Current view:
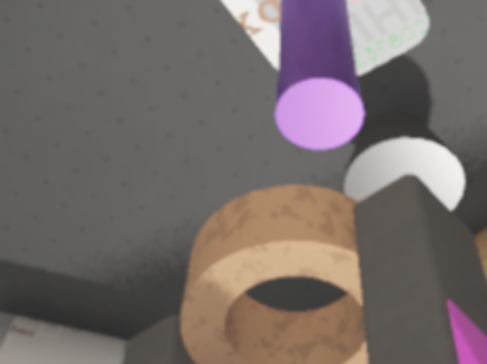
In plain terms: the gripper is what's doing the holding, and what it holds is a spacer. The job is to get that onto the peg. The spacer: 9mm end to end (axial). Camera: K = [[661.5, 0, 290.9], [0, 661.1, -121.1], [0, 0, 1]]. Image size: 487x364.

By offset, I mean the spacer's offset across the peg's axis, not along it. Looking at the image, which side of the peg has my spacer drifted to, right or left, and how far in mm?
Left, 5 mm
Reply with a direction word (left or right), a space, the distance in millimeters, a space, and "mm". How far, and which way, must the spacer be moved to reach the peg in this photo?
right 5 mm
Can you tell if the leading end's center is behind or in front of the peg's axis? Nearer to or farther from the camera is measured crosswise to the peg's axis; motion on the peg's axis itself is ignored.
in front
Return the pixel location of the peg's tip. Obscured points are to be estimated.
(319, 114)
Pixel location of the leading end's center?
(296, 265)
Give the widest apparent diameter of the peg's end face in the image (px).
87 px
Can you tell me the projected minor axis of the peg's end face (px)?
69 px
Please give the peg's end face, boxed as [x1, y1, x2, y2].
[276, 79, 362, 148]
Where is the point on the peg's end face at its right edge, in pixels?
(362, 113)
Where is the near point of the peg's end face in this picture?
(318, 78)
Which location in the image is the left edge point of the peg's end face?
(276, 115)
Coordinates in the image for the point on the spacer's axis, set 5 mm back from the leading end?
(296, 297)
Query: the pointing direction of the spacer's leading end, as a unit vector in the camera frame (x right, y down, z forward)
[0.01, -0.34, 0.94]
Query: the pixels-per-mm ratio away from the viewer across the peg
3.9
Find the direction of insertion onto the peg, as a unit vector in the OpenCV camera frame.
[0.00, -0.36, 0.93]
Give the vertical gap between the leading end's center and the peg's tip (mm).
38 mm
